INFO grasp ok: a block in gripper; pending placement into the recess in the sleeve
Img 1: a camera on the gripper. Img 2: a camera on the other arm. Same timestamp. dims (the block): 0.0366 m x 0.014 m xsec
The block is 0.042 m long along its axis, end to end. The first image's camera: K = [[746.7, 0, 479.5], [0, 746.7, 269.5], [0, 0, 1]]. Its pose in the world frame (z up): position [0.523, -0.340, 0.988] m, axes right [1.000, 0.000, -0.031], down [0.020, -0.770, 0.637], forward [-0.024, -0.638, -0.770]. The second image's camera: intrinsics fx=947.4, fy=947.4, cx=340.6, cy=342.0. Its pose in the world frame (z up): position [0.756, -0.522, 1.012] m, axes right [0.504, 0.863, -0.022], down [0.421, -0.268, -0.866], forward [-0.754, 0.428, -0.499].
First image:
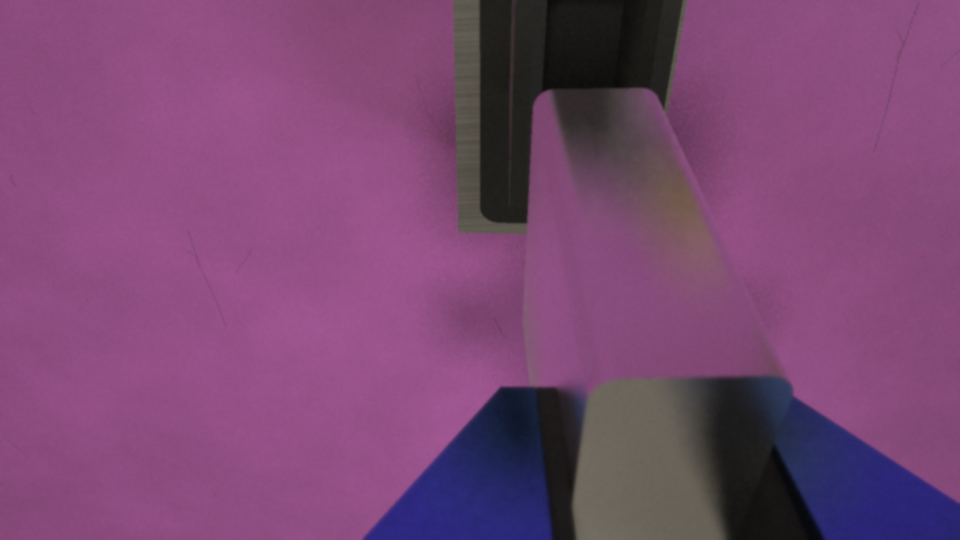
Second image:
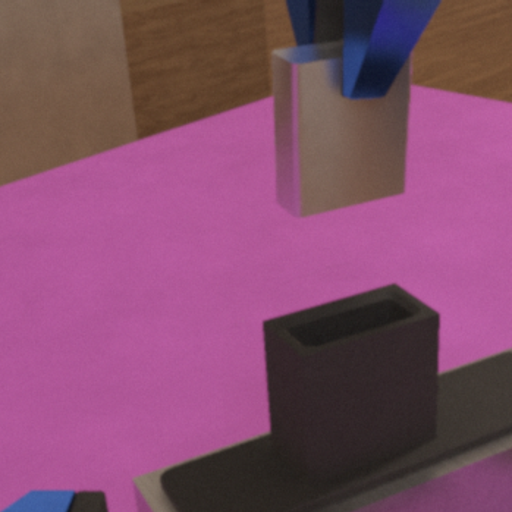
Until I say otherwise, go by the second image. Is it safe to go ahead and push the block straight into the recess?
No. Tilt the block's tail end 3° away from the camera, pivoting on its leading end. Move the block 2 mm right and 3 mm toward the camera. Then push it straight in.

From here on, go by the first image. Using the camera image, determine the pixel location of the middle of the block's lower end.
[583, 225]

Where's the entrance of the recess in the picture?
[589, 88]

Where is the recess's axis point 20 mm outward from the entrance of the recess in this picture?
[601, 151]

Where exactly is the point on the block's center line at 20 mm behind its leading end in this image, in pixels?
[609, 338]

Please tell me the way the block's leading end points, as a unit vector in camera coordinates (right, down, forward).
[-0.03, -0.64, 0.77]

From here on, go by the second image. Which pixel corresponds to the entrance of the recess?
[351, 317]

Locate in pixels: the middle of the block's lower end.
[341, 196]

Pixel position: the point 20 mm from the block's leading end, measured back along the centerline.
[342, 129]

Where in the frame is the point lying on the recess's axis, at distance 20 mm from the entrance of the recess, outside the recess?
[350, 257]

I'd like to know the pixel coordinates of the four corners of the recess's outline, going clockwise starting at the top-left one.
[284, 323], [390, 292], [417, 311], [308, 344]

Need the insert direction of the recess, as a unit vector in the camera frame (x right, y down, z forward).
[0.02, 0.87, 0.50]

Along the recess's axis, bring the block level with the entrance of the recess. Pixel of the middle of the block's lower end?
[344, 312]

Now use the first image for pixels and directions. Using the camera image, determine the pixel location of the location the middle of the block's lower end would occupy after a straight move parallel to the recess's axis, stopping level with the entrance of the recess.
[565, 88]
